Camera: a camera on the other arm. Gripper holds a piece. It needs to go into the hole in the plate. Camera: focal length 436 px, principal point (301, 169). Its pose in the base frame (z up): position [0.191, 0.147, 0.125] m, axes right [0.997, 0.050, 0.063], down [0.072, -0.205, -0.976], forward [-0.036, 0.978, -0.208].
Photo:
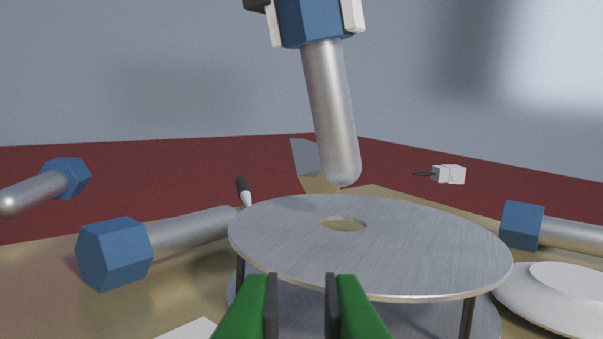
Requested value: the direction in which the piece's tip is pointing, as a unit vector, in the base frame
[0.25, -0.02, -0.97]

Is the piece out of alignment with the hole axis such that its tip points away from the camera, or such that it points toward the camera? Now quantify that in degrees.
0°

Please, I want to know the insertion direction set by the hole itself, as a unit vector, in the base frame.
[0.00, 0.00, -1.00]

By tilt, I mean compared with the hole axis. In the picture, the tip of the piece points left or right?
right

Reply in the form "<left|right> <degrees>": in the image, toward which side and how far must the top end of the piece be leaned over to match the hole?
right 15

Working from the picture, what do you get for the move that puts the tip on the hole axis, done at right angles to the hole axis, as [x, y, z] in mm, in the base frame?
[0.6, -2.1, 0.0]
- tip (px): (345, 185)
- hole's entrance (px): (343, 223)
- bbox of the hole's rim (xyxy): [319, 215, 366, 231]
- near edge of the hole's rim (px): (342, 231)
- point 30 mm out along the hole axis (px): (347, 174)
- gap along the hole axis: 0.0228 m
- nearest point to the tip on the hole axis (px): (346, 186)
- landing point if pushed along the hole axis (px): (341, 222)
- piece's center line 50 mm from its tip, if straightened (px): (352, 100)
